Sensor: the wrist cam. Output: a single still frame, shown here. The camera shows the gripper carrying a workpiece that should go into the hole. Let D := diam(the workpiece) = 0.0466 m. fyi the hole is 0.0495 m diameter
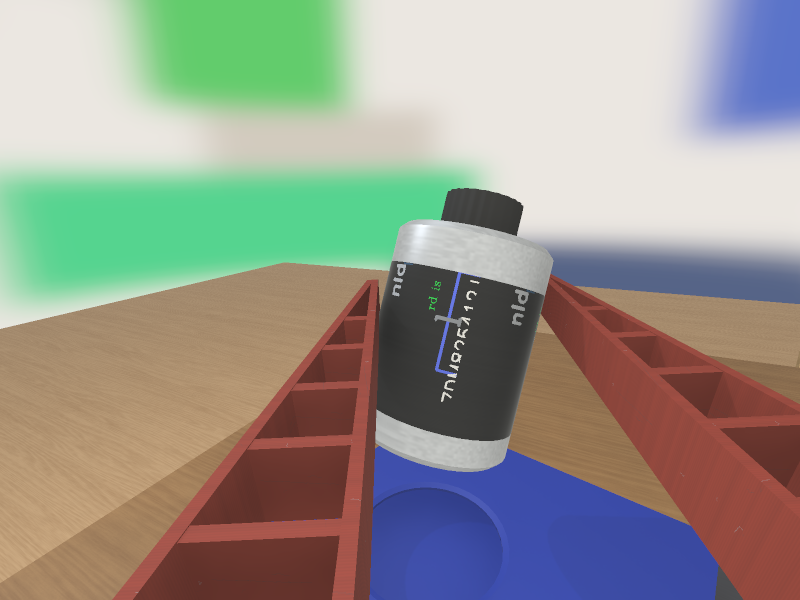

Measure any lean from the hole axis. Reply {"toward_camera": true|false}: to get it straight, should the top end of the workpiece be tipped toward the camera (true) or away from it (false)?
{"toward_camera": true}

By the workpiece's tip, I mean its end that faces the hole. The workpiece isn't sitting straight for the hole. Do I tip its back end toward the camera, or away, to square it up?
Toward

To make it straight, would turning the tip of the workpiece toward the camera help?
No

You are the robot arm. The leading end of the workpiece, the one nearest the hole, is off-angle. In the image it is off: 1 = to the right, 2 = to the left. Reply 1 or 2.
2

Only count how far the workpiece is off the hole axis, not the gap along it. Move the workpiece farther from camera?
Yes
